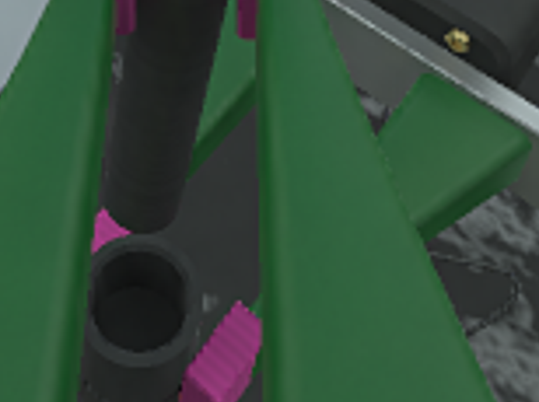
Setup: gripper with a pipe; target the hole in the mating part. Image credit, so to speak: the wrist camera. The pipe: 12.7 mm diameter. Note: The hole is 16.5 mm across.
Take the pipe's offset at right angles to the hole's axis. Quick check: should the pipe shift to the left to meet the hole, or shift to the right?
It should shift to the right.

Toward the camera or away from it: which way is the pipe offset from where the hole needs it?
Away

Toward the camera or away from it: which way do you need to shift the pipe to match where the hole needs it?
Toward

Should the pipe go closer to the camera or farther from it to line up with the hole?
Closer

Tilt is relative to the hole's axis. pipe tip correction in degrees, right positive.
3

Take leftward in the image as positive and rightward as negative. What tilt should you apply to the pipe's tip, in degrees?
-3°

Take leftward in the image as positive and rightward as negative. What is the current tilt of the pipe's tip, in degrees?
3°
